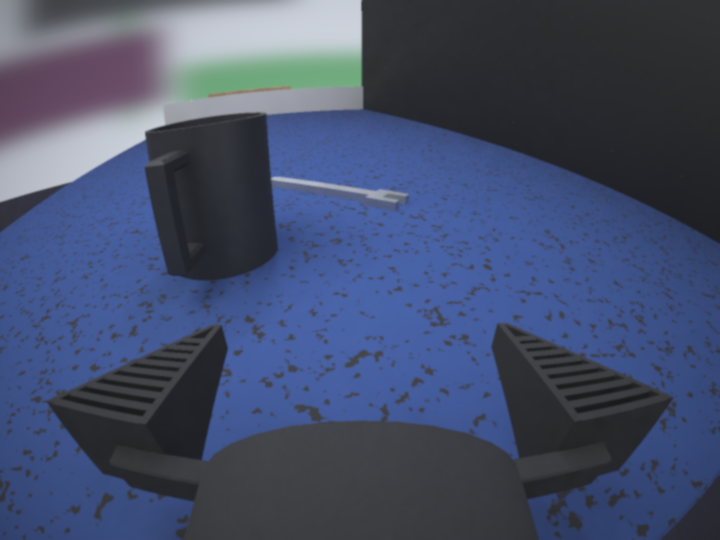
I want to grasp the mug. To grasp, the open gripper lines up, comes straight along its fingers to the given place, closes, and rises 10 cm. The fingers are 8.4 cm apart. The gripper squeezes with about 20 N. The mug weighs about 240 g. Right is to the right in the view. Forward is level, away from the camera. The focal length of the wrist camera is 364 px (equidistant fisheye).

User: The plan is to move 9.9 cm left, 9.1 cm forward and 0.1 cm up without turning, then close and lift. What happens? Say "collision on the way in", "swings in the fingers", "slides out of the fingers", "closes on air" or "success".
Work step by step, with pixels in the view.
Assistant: Open fingertips: [125, 230] and [252, 224]
Their height above the table: 4.2 cm
Way in: clear.
The fingers overlap it by 1.6 cm from their tips.
Width at the pads: 1.1 cm
Once gripped, the pads press on it head-on.
Weight: about 240 g
Center of mass: [211, 201]
The pads can hold that.
Answer: success
